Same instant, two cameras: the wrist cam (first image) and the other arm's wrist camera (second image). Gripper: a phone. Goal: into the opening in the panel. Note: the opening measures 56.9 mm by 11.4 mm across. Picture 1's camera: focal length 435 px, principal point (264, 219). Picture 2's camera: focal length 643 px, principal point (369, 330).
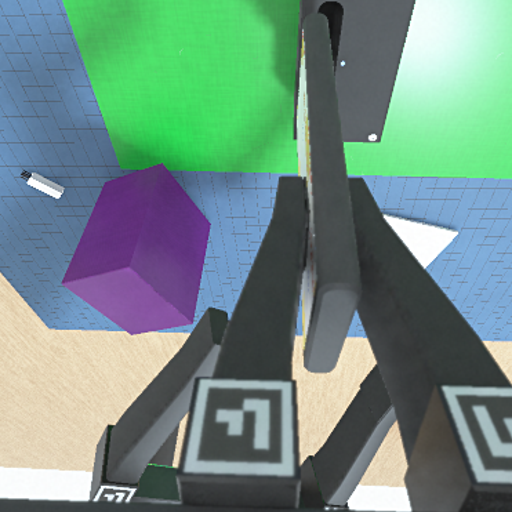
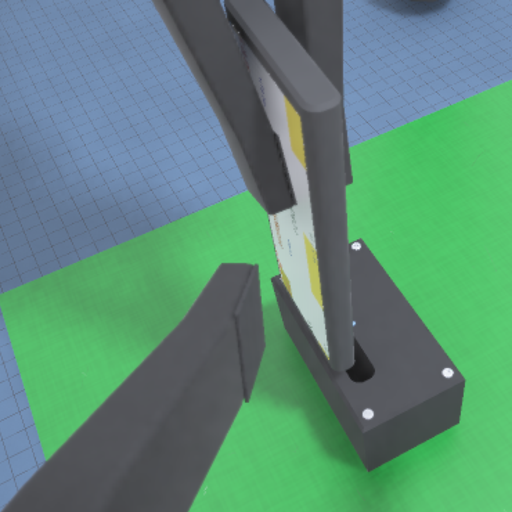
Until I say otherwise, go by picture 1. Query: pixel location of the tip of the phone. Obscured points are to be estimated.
(310, 72)
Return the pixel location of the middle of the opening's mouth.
(324, 62)
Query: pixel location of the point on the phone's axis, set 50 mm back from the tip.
(315, 144)
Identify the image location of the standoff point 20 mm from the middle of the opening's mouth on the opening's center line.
(326, 84)
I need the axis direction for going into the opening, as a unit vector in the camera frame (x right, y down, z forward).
[0.05, -0.74, 0.67]
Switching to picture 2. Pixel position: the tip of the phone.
(316, 320)
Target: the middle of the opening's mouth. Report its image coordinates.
(336, 331)
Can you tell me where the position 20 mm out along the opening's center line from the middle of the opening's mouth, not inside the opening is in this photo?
(331, 305)
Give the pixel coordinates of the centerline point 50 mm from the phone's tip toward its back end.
(306, 244)
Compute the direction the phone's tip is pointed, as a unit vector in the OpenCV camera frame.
[0.01, 0.53, 0.85]
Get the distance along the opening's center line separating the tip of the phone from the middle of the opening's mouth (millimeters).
12.3 mm
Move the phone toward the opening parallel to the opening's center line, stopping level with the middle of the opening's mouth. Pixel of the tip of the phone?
(319, 336)
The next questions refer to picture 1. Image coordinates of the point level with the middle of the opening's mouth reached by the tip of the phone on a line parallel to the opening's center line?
(310, 58)
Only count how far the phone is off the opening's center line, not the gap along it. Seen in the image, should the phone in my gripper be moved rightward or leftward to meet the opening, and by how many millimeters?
Rightward, 6.9 mm
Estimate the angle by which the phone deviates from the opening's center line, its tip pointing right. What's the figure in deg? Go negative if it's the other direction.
-1
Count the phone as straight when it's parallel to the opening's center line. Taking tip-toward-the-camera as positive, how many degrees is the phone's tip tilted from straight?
3 degrees
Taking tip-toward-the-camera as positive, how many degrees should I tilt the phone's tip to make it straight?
-3 degrees
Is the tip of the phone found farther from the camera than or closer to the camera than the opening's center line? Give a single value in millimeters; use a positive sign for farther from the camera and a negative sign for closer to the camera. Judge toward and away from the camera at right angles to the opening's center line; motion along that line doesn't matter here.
-2.7
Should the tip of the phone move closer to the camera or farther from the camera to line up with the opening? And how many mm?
farther, 2.7 mm
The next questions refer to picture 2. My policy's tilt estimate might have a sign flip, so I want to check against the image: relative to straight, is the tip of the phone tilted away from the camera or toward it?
The tip is tilted away from the camera.
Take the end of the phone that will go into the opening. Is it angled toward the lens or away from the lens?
Away from the lens
